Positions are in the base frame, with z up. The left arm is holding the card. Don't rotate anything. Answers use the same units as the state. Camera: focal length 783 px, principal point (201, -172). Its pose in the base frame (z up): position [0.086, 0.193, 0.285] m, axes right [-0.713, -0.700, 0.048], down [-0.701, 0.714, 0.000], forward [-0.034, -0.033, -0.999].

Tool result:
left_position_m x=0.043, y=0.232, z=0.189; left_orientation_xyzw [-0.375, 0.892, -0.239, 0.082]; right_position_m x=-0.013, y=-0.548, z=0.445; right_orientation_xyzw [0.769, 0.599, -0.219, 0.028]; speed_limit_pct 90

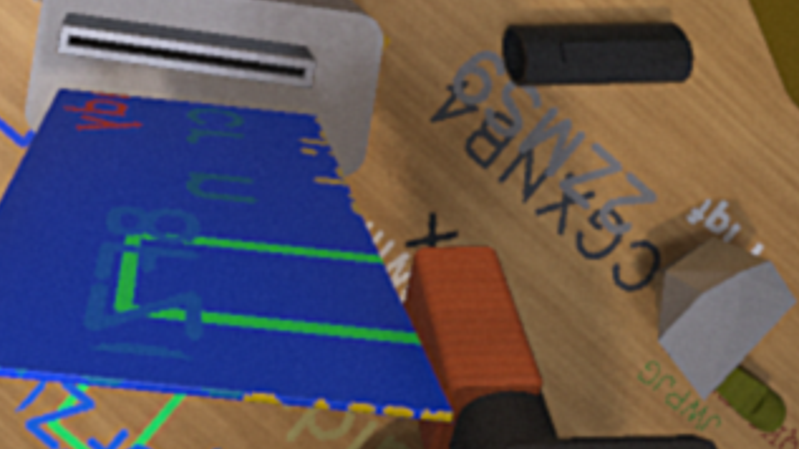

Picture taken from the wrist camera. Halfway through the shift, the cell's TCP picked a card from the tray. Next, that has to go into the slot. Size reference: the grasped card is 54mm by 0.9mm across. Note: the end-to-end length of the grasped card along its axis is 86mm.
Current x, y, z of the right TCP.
x=-0.013, y=-0.548, z=0.445
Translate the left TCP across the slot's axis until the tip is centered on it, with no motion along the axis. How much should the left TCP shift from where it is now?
x=0.003, y=-0.004, z=0.000
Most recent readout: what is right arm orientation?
[0.769, 0.599, -0.219, 0.028]
